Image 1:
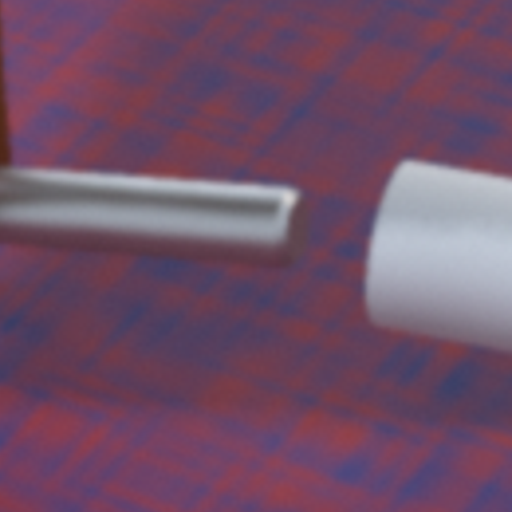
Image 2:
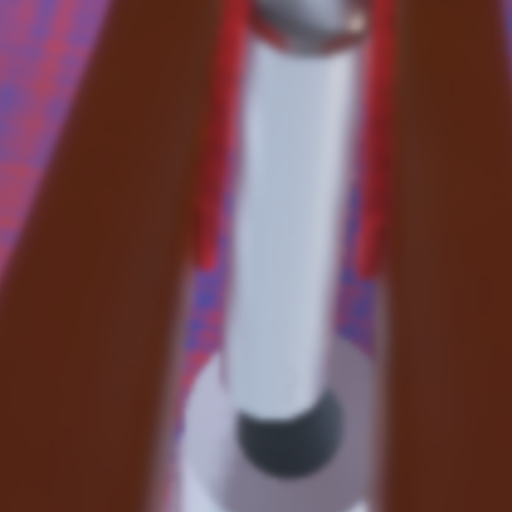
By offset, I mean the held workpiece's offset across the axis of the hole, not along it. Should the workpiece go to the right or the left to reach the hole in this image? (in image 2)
The right

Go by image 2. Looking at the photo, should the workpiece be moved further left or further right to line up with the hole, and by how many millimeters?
Further right, 2 mm

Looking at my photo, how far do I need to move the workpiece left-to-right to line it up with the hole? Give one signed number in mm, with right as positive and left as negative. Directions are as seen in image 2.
+2 mm

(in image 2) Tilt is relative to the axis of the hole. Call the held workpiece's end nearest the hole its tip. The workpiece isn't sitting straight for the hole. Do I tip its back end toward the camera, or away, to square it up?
Toward

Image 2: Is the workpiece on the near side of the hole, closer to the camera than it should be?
Yes

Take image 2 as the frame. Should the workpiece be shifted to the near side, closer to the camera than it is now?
No

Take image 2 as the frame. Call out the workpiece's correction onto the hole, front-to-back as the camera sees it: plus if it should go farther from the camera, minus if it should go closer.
+1 mm
